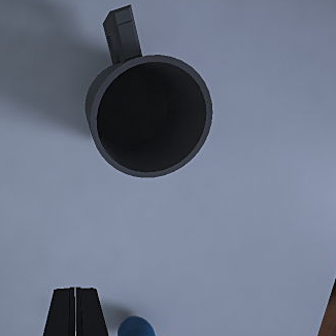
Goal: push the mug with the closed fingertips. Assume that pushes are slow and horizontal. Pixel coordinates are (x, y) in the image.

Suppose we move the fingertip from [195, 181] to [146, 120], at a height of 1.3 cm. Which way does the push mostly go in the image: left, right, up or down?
up

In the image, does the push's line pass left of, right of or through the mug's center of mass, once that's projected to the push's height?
Through it

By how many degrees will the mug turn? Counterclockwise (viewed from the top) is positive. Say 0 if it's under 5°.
0
